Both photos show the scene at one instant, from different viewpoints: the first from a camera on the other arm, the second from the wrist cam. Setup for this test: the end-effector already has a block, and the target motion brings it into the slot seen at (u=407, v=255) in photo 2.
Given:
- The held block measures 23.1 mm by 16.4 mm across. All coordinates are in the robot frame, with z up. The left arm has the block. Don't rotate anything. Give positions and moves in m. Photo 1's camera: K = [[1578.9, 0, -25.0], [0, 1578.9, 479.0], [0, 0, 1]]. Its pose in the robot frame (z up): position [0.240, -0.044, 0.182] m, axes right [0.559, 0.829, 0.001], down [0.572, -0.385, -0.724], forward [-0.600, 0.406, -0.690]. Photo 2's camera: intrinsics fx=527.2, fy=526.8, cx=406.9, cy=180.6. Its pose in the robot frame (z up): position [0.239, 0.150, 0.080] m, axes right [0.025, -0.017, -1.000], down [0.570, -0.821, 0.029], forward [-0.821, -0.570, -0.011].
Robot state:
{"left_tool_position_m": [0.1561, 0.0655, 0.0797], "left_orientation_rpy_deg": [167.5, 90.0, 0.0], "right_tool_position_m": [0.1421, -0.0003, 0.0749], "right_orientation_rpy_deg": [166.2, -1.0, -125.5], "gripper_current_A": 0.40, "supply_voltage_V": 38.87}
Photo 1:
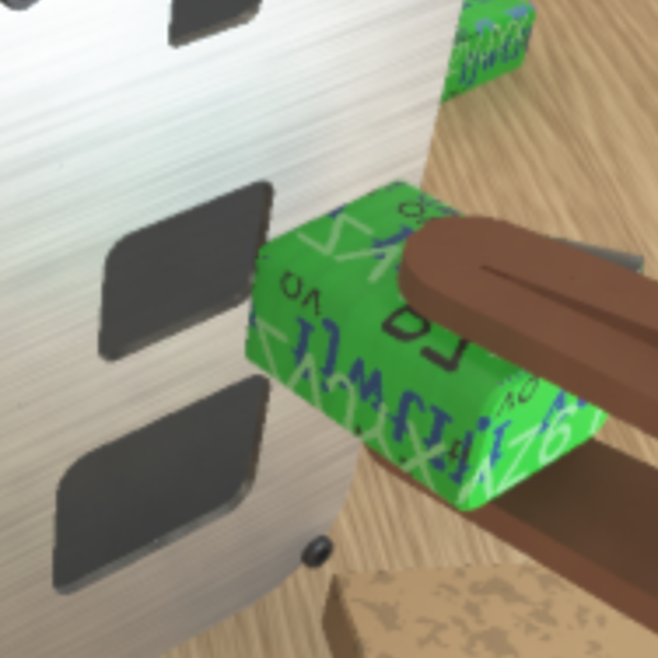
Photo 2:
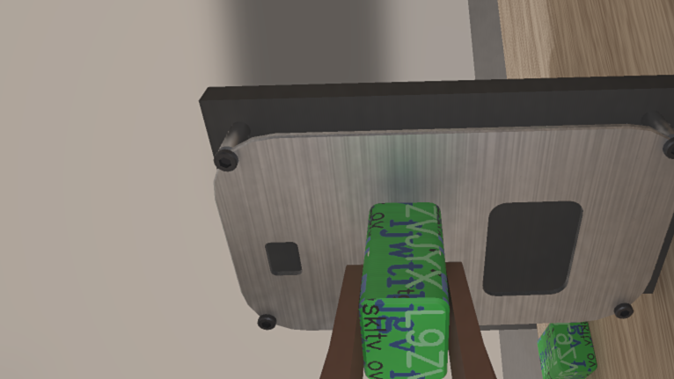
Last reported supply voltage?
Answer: 38.87 V

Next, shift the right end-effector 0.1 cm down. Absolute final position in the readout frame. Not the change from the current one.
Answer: [0.1421, -0.0003, 0.0739]
